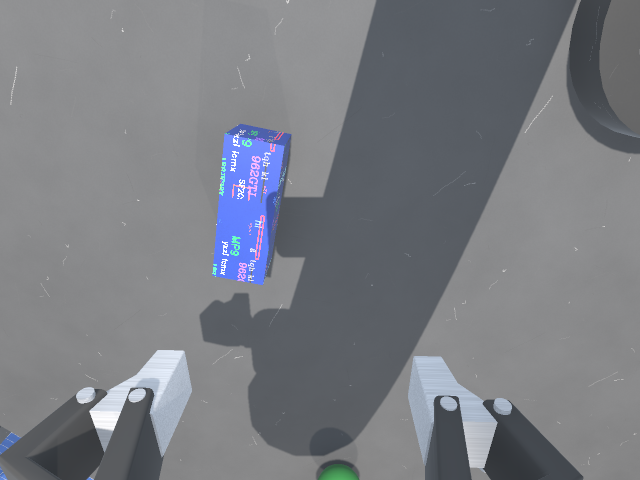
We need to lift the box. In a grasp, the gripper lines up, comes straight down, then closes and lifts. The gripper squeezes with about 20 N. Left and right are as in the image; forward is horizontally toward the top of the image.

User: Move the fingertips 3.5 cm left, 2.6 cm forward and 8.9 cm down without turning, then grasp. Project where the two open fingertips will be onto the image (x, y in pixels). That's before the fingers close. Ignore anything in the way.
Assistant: [175, 212] and [318, 214]

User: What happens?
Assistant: It's held firmly, and lifts cleanly.

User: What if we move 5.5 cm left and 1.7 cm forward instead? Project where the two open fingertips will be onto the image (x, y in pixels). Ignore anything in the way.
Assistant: [18, 329] and [248, 334]

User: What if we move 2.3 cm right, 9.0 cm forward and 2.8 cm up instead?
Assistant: [185, 111] and [622, 114]
